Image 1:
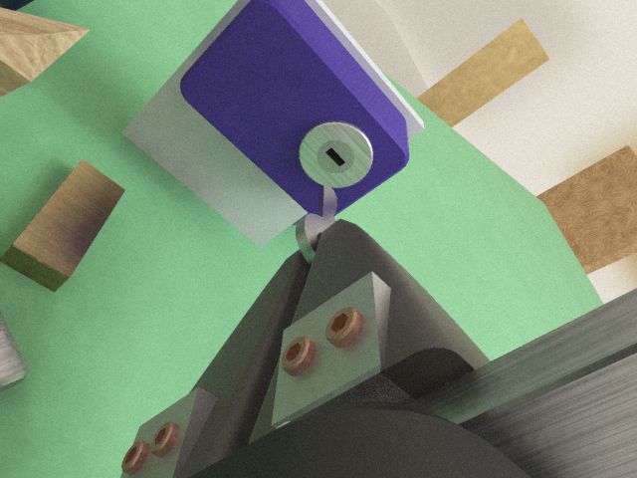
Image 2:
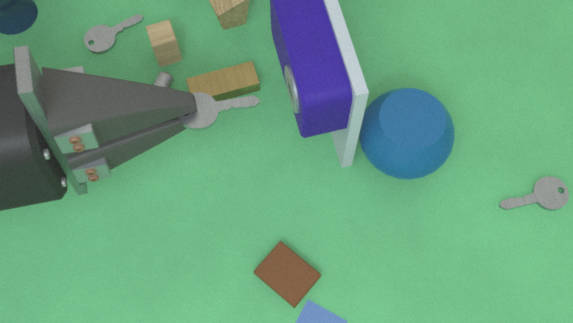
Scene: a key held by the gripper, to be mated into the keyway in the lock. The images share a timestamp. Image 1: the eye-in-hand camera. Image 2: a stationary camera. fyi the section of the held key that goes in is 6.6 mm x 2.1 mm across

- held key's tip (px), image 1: [329, 190]
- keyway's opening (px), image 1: [335, 157]
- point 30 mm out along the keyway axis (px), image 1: [327, 208]
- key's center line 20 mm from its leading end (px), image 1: [327, 225]
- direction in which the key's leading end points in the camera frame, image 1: [0.03, -0.57, 0.82]
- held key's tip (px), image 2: [259, 100]
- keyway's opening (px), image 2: [290, 89]
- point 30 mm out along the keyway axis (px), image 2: [232, 102]
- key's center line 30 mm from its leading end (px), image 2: [201, 111]
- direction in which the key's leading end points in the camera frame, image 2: [0.97, -0.18, 0.17]
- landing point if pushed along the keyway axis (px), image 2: [290, 93]
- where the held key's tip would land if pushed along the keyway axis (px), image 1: [333, 163]
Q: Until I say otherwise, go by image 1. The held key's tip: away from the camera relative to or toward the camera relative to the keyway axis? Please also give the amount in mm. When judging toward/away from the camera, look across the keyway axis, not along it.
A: away, 2.4 mm
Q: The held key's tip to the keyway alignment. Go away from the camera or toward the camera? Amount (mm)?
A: toward, 2.4 mm
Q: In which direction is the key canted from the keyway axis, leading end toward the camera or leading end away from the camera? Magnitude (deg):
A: away, 5°
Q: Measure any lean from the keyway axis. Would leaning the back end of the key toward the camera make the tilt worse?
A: Yes
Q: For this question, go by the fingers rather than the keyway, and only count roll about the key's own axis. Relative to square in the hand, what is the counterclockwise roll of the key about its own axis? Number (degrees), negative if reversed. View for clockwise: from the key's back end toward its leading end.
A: 0
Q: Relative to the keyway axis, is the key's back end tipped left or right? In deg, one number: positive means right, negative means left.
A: 3
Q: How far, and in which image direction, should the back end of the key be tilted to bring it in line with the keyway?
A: 3° to the left
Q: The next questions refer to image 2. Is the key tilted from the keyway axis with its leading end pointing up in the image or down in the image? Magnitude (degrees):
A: down, 3°
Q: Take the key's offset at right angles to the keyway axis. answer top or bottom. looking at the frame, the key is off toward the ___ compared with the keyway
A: bottom
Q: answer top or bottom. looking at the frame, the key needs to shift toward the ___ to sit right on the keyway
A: top
